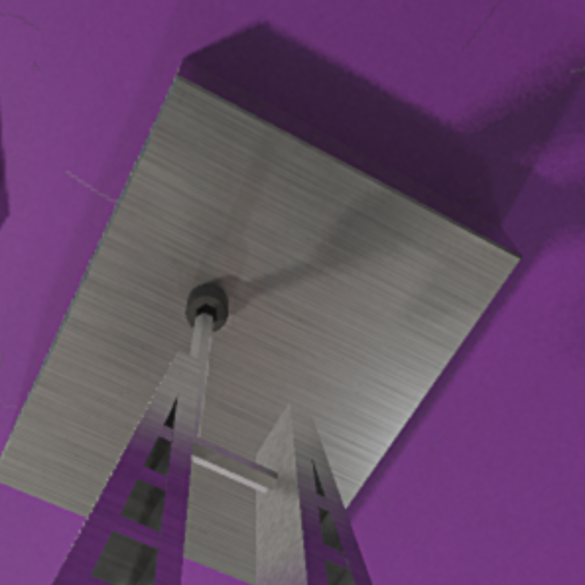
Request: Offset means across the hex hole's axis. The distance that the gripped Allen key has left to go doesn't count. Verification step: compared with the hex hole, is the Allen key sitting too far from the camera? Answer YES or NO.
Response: YES
